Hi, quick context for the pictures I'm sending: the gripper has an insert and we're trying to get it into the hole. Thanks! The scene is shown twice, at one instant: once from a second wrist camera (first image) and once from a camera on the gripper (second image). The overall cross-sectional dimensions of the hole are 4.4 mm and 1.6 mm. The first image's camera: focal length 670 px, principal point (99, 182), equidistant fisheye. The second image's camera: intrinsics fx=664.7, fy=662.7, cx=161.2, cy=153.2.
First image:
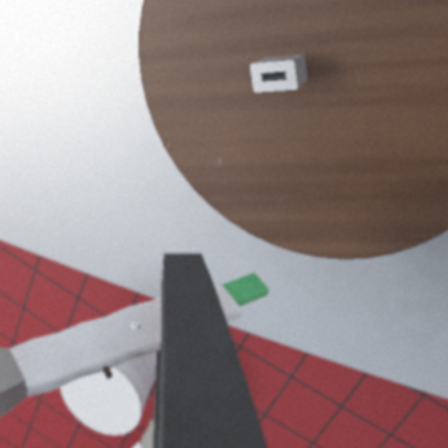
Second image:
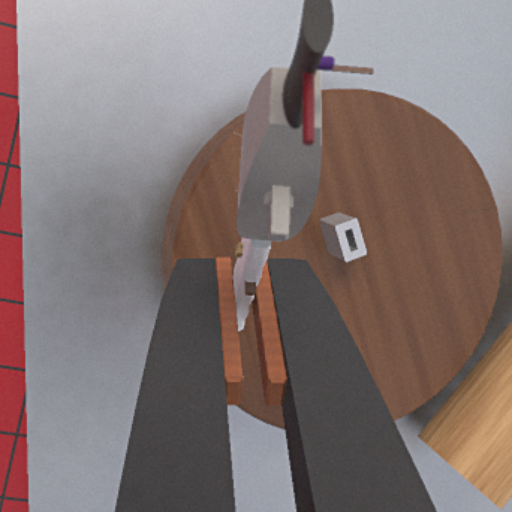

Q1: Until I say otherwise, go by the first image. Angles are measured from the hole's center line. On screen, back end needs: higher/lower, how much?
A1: Higher, 6°
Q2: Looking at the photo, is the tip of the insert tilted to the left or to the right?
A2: To the right.
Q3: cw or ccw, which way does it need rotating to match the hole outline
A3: ccw
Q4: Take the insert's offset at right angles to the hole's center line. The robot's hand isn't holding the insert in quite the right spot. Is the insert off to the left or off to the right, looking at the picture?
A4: It's off to the right.
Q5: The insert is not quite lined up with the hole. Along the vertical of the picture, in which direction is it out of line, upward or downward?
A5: Downward
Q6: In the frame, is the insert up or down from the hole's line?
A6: It's down from the line in the frame.
